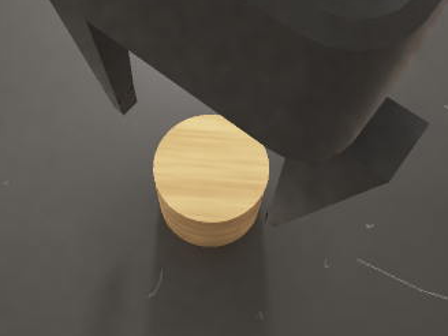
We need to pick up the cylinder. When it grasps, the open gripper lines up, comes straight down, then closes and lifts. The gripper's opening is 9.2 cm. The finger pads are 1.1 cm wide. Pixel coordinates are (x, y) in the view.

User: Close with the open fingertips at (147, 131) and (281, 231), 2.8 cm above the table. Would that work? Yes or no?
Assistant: Yes
